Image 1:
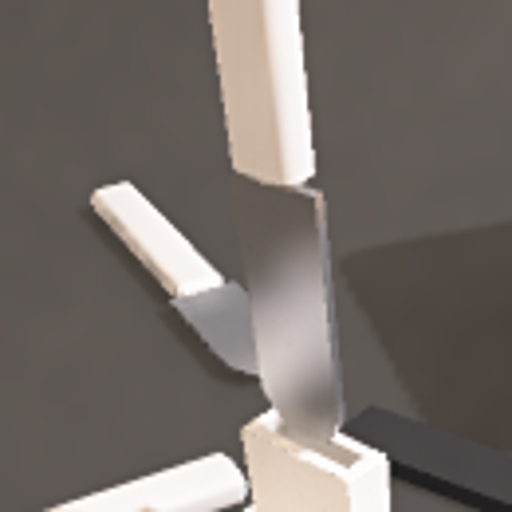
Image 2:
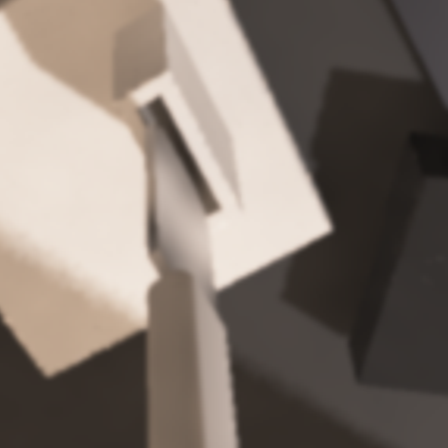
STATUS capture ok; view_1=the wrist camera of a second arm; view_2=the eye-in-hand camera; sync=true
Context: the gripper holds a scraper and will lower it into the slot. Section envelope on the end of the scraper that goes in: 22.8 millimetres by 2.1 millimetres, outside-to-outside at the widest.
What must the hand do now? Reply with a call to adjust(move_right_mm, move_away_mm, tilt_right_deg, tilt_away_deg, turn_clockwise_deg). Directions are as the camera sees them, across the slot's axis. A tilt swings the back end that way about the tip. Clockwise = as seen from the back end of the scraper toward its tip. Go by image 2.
adjust(0.7, 1.0, 0, 0, 0)
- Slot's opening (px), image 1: [312, 441]
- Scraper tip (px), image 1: [306, 433]
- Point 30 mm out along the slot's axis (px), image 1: [297, 315]
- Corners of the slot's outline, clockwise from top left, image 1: [261, 426], [279, 414], [365, 456], [347, 469]
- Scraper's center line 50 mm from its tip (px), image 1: [278, 210]
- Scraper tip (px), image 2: [176, 159]
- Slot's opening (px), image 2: [180, 160]
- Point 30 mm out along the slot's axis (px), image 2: [185, 234]
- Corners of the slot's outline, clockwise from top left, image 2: [135, 109], [161, 93], [222, 209], [198, 222]
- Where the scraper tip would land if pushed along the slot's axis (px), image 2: [176, 156]
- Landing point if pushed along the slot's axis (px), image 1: [307, 439]
